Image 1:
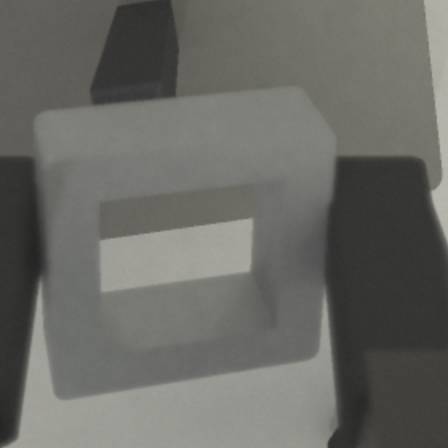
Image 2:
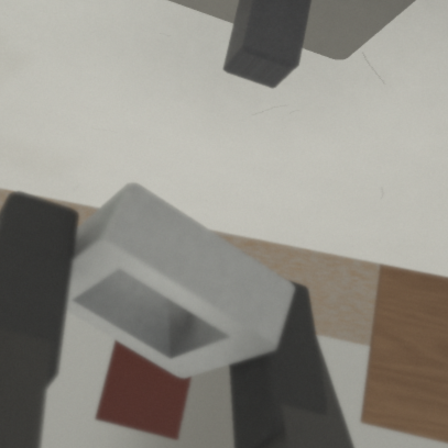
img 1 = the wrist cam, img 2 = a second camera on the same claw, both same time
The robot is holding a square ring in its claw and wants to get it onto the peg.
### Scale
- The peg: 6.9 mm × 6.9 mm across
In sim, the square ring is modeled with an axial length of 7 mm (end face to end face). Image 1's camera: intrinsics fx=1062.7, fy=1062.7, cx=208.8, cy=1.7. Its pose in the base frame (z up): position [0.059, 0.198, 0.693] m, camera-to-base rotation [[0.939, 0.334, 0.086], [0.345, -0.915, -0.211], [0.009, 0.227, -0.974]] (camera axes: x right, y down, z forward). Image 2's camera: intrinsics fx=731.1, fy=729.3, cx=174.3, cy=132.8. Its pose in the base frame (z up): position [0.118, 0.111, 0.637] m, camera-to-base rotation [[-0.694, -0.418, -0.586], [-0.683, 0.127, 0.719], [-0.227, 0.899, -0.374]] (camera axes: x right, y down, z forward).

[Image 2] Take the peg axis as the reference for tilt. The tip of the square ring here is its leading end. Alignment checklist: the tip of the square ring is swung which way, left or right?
right

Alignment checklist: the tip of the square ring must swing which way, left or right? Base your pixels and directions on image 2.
left

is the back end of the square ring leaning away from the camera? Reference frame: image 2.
no

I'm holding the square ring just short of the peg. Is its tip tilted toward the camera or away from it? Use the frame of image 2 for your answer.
Away from the camera.

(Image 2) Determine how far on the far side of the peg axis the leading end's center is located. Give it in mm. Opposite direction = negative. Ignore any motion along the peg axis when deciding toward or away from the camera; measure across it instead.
-0.4

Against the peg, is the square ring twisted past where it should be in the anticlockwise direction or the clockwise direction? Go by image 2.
clockwise
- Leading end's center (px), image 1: (171,213)
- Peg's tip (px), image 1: (130,121)
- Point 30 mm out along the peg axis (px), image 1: (102,270)
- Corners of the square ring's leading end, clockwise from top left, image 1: (32,110), (304,83), (290,300), (43,337)
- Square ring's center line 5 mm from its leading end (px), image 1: (187,254)
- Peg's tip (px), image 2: (259,71)
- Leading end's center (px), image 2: (171,261)
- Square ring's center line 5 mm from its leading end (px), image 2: (153,303)
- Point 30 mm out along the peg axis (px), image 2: (204,329)
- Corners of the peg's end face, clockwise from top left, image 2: (244,52), (292,69), (272,88), (227,72)
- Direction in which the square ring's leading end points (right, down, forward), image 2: [0.36, -0.73, 0.58]
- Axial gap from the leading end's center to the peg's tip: 24.1 mm
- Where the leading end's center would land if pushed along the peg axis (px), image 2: (218,60)
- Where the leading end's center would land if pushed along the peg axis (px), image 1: (178,106)
